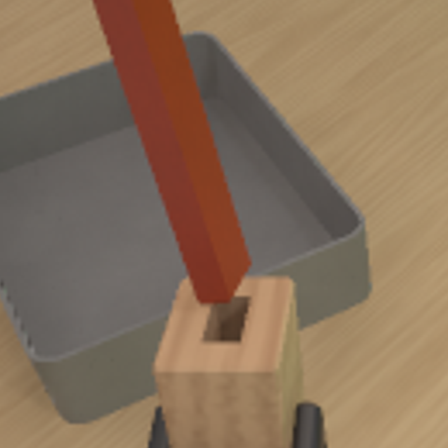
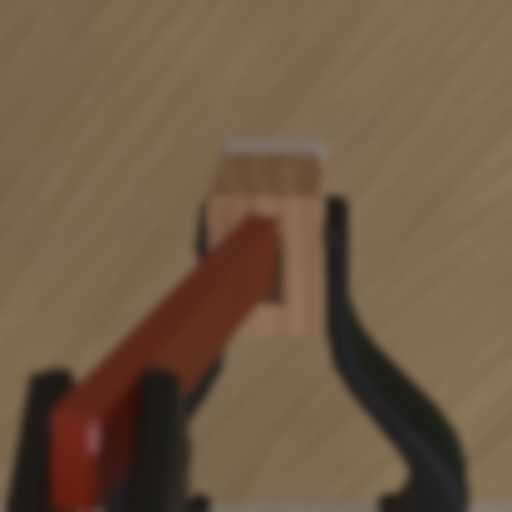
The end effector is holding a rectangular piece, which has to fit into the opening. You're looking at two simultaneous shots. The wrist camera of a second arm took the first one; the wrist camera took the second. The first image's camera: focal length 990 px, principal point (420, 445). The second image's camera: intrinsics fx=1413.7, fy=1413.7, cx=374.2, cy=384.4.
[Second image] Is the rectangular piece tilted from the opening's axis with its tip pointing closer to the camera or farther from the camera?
farther

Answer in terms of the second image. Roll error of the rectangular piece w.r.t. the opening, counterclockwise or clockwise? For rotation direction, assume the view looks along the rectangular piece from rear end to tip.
clockwise

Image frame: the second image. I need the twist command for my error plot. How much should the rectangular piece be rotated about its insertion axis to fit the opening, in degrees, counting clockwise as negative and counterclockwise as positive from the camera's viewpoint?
7°

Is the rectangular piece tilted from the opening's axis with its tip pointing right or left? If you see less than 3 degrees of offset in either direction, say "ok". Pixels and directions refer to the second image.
right

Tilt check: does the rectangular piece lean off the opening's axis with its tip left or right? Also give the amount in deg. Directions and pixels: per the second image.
11 degrees right

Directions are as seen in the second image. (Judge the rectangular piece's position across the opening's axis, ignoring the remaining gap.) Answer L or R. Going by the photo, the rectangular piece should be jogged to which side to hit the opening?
R

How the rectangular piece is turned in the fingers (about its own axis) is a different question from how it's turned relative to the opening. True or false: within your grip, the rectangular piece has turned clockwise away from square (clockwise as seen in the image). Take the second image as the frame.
True

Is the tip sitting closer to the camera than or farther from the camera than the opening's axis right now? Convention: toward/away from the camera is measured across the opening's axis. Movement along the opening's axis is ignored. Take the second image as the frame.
closer

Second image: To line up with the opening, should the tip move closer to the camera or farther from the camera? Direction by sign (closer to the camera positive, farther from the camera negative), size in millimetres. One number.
-4

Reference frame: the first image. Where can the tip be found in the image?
(227, 287)

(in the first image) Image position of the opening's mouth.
(226, 319)

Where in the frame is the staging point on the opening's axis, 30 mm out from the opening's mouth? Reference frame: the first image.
(186, 62)

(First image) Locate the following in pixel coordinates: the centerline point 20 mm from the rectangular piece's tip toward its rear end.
(173, 122)

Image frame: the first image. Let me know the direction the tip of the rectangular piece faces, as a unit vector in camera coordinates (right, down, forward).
[0.17, 0.79, 0.59]

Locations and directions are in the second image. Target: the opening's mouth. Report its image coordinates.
(265, 270)

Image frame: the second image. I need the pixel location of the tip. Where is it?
(261, 248)

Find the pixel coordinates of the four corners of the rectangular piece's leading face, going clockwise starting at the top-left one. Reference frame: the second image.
(253, 216), (275, 220), (269, 280), (247, 276)

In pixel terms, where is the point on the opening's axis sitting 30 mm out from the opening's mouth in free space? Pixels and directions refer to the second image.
(248, 373)

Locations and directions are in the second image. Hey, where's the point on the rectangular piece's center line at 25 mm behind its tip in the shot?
(206, 311)

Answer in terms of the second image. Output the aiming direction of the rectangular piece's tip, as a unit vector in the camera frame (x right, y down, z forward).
[0.16, -0.36, 0.92]

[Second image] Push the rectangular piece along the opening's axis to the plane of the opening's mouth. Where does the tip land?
(262, 242)

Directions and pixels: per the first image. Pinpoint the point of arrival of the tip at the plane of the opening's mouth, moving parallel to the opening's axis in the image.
(229, 301)

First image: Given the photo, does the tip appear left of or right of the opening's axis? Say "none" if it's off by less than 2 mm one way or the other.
none

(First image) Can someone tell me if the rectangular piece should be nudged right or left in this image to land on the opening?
It should be nudged left.
